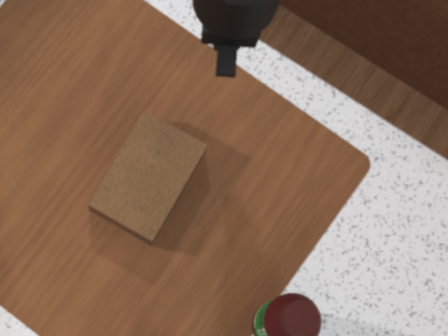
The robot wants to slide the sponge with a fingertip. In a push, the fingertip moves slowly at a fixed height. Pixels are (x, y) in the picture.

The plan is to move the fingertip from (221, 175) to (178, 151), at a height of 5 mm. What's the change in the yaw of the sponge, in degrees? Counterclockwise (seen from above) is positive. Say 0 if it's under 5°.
23
